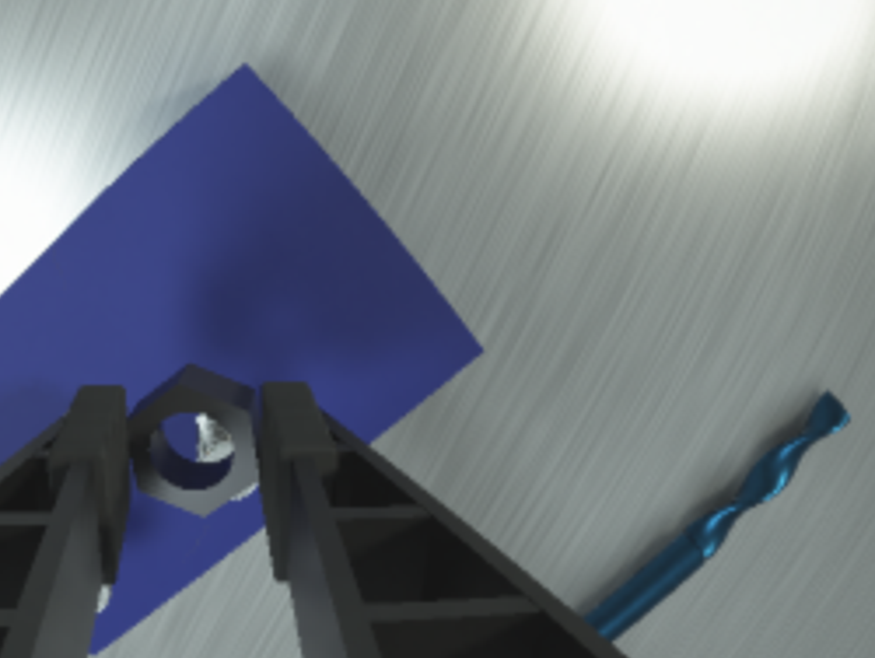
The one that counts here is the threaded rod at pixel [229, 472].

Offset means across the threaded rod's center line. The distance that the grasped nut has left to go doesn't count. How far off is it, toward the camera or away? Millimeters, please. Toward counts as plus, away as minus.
+14.4 mm
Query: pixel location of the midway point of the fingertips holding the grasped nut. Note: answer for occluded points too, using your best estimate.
[194, 441]
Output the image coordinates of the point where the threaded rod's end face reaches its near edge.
[228, 444]
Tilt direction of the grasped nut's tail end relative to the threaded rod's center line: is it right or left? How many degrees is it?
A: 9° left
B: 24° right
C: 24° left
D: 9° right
A
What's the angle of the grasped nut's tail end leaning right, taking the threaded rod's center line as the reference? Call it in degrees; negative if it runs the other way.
-9
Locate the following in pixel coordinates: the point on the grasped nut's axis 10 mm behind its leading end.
[191, 452]
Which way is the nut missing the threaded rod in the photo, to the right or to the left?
It's missing it to the left.
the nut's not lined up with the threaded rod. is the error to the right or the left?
to the left
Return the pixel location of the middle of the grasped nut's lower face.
[201, 426]
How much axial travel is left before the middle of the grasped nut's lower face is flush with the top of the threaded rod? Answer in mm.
12.1 mm
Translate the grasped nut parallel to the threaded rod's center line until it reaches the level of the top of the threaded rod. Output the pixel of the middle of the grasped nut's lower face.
[201, 400]
